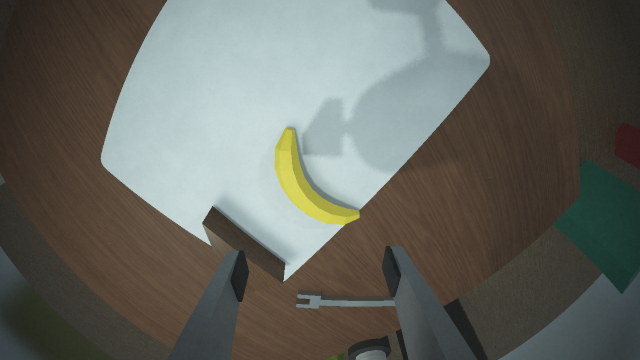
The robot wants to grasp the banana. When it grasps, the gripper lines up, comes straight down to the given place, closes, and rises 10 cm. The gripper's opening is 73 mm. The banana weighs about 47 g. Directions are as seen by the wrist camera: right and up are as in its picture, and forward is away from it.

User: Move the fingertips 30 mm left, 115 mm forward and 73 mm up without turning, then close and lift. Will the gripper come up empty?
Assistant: No

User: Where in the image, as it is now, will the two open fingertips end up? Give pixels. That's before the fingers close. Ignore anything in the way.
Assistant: [250, 149] and [324, 146]

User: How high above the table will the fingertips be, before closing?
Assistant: 8 mm
